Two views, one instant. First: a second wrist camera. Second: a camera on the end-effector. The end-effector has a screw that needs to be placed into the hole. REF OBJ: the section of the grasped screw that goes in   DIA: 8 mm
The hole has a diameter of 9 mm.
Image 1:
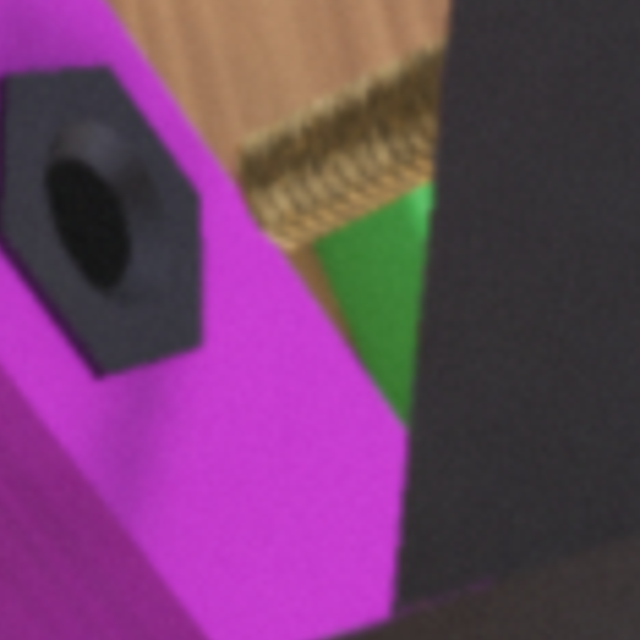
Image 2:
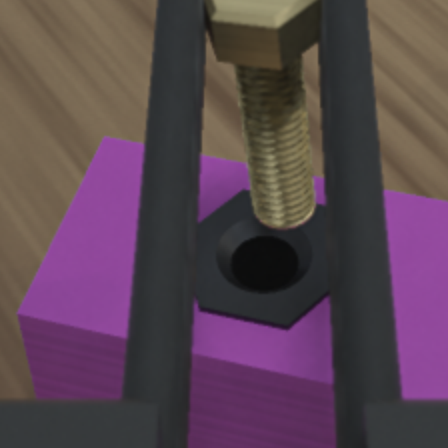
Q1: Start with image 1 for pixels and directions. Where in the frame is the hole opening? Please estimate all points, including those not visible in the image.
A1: (109, 212)

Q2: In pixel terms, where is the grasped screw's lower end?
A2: (270, 193)

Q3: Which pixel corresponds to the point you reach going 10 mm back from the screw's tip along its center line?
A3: (395, 128)

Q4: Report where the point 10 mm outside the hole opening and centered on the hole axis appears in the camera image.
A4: (235, 157)

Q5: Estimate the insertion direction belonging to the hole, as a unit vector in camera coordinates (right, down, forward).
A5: [-0.86, 0.39, 0.31]

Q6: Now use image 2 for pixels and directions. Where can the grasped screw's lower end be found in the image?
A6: (284, 206)

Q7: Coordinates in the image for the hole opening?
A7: (264, 253)

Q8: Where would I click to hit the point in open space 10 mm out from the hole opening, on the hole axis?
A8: (262, 203)

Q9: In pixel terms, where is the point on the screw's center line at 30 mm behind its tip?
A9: (264, 25)

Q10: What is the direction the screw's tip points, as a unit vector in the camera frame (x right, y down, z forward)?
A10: [0.08, 0.79, 0.61]

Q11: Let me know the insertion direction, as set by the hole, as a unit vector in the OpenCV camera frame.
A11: [0.03, 0.78, 0.63]

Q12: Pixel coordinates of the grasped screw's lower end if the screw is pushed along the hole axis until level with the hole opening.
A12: (285, 261)

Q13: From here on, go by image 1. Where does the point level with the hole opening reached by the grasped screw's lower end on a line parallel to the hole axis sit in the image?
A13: (132, 252)

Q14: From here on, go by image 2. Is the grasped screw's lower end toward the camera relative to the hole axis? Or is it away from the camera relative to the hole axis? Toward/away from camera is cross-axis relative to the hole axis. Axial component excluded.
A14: Toward

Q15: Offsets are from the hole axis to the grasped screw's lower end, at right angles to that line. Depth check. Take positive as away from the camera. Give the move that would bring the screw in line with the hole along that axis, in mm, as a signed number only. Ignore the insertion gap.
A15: +1.3

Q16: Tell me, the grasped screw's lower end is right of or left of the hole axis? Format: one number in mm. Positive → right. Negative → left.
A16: 2.8

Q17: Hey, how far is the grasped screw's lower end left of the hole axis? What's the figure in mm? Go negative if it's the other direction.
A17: -2.8

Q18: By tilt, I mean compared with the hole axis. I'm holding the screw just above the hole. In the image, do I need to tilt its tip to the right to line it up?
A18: No

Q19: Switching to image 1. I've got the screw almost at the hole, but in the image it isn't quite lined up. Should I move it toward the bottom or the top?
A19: top

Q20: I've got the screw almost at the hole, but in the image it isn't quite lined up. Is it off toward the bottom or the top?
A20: bottom
